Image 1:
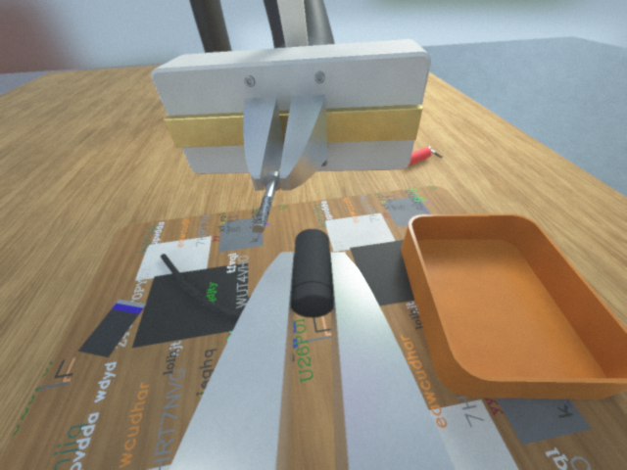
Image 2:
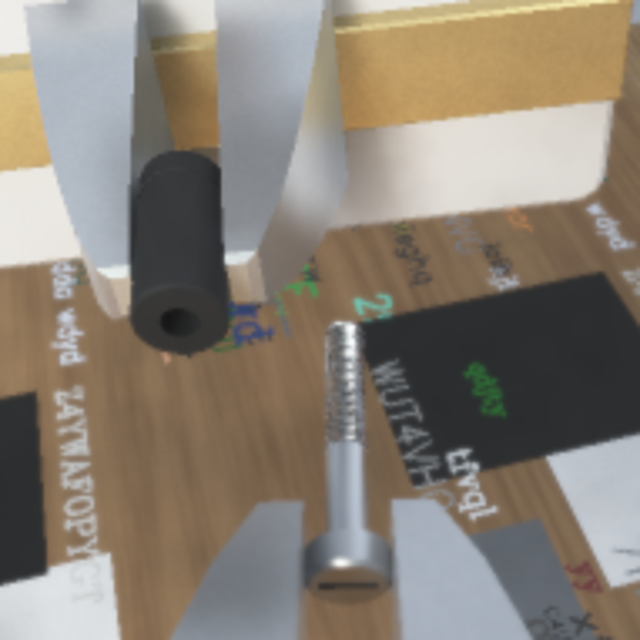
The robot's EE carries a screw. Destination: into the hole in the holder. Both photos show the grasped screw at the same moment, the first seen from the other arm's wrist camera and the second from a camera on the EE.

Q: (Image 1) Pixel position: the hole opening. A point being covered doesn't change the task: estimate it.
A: [312, 240]

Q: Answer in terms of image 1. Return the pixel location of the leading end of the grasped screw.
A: [258, 228]

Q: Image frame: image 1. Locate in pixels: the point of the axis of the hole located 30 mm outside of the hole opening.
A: [312, 187]

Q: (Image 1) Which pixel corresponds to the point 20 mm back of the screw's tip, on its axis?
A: [269, 193]

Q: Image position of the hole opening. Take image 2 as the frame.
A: [179, 322]

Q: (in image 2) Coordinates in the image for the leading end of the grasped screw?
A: [344, 333]

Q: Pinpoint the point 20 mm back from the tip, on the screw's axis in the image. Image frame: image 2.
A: [347, 488]

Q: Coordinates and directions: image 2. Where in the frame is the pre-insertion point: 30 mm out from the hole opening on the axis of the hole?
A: [173, 561]

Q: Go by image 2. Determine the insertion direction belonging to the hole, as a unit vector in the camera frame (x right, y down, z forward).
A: [-0.10, -0.80, 0.59]

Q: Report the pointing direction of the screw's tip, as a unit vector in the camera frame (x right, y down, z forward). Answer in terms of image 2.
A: [-0.02, -0.80, 0.60]

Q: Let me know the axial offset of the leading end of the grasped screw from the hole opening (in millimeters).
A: 4.9

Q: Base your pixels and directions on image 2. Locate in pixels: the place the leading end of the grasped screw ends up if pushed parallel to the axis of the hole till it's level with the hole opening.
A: [340, 300]

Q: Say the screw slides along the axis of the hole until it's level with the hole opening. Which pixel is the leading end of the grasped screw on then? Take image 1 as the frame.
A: [256, 239]

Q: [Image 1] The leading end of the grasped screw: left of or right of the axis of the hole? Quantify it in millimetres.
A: 17.5 mm left

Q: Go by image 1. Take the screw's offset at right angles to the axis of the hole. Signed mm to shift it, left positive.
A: -17.5 mm

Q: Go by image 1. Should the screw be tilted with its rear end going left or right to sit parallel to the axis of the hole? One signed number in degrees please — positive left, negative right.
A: +4

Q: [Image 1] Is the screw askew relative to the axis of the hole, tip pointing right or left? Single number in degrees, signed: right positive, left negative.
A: -4

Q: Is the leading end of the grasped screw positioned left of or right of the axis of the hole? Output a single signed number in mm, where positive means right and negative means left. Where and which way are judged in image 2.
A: +17.5
